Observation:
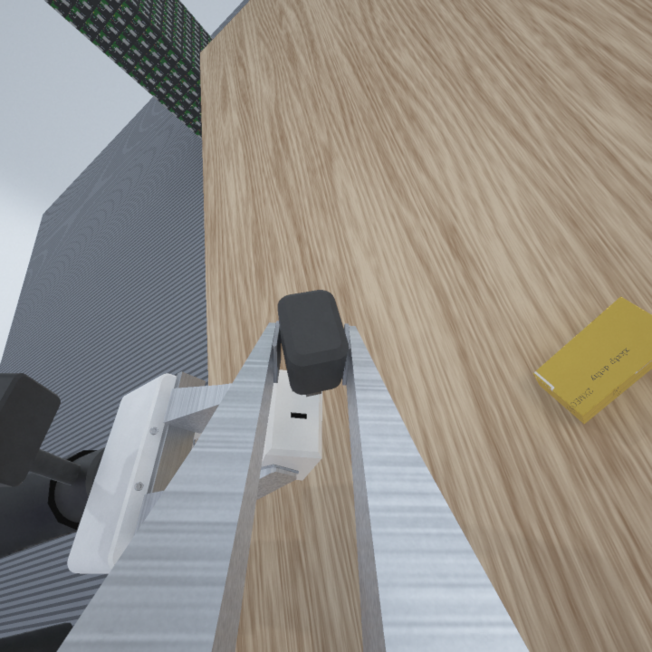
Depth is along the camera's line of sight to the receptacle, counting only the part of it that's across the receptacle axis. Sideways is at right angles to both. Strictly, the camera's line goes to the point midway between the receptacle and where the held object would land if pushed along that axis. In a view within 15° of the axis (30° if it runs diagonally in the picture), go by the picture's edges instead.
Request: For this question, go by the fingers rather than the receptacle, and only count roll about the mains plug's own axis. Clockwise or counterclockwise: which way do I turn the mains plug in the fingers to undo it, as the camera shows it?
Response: clockwise
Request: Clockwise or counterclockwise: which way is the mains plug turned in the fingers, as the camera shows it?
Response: counterclockwise
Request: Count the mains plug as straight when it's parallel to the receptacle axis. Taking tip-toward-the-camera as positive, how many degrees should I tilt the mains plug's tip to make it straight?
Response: 8 degrees
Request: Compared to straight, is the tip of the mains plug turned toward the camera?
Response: No
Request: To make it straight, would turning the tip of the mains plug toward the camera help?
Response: Yes
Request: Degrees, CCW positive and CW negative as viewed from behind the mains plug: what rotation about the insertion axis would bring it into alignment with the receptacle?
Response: -14°
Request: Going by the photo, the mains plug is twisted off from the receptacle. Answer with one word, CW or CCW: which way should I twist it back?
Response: CW
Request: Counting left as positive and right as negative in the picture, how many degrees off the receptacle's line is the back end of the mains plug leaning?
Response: 9°
